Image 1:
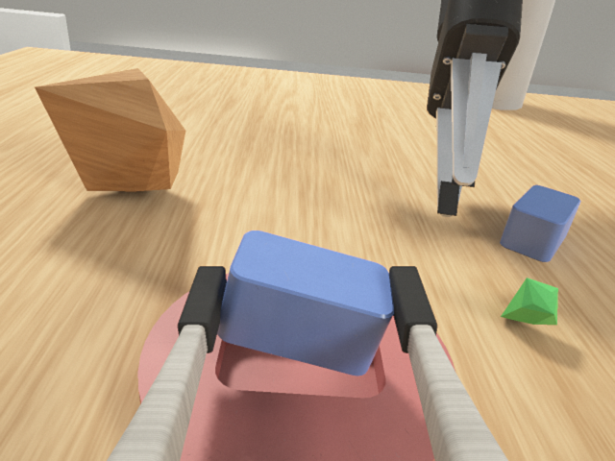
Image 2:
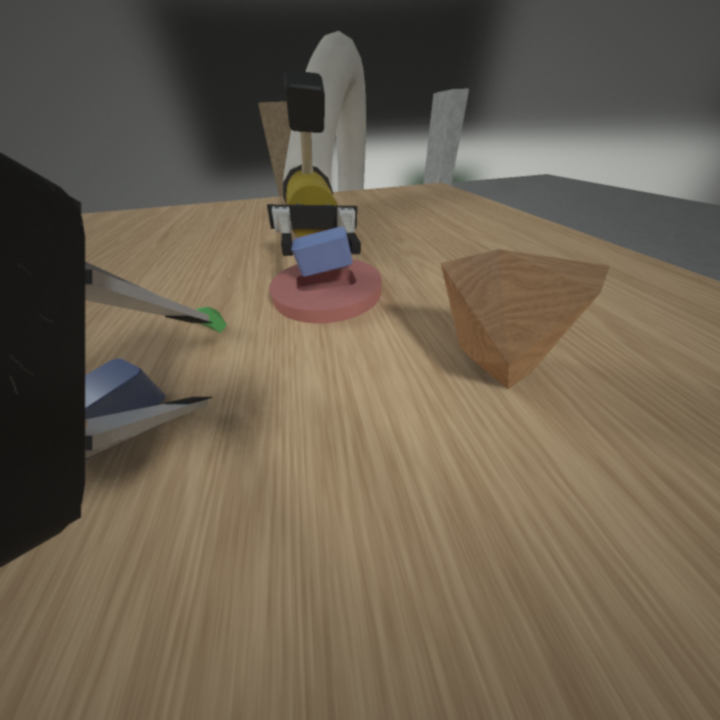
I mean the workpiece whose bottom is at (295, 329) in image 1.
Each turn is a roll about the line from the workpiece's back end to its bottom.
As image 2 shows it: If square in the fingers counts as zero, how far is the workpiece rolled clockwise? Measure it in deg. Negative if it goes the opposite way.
5
